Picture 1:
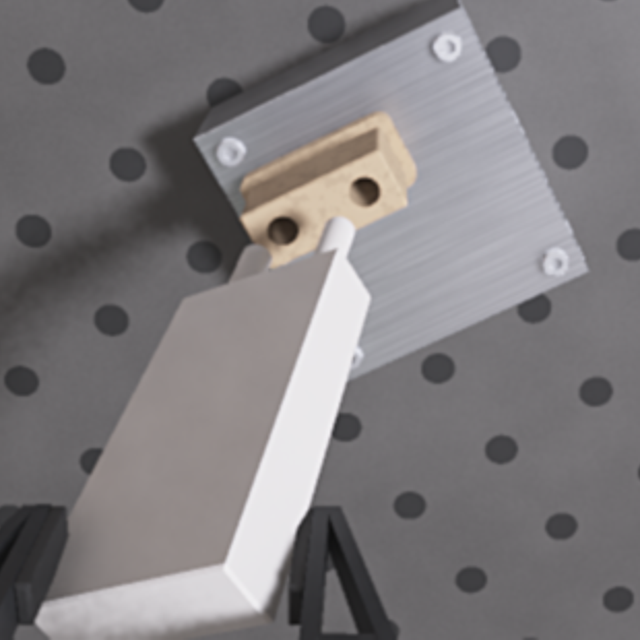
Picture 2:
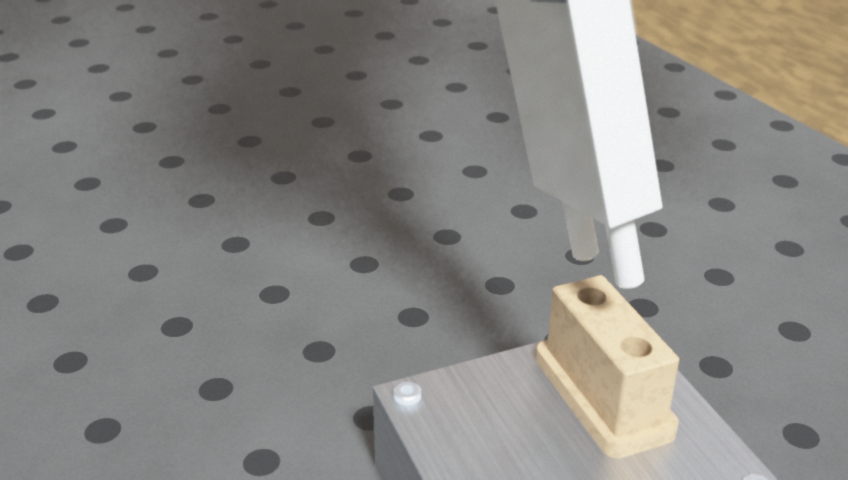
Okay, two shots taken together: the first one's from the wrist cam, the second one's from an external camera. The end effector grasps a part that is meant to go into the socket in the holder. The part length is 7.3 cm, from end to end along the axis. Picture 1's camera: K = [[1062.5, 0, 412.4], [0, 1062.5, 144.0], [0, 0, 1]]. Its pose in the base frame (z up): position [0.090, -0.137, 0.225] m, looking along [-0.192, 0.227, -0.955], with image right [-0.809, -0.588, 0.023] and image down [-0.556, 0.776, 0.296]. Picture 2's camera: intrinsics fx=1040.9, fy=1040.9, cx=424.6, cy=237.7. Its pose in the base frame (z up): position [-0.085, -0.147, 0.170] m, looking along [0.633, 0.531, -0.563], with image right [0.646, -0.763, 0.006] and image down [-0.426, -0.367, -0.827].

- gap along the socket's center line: 9.4 mm
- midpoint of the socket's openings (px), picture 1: [323, 211]
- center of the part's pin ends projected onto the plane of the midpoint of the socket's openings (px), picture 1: [302, 221]
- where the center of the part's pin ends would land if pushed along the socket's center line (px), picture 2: [602, 308]
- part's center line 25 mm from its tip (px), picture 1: [258, 337]

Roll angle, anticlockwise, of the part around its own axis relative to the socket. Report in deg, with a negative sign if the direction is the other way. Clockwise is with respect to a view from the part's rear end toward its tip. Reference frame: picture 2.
0

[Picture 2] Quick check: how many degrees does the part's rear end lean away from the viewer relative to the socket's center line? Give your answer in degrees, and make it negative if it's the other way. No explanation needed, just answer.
8
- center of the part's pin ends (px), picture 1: [298, 241]
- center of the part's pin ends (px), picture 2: [607, 269]
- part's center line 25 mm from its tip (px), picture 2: [585, 147]

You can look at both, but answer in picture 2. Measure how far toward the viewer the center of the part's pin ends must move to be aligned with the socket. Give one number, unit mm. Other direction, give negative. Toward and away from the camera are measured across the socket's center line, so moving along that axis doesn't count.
3.5

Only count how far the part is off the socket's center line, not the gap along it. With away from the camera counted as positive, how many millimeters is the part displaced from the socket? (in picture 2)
3.5 mm

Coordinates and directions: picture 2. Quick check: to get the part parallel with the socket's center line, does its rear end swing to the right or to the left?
right
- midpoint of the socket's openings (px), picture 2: [613, 320]
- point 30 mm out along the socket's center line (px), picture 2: [631, 188]

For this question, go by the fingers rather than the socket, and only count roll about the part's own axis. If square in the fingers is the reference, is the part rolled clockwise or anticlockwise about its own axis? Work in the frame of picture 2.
anticlockwise

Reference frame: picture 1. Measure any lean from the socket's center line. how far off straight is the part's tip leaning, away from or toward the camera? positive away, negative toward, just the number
-16°

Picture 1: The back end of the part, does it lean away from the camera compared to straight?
Yes
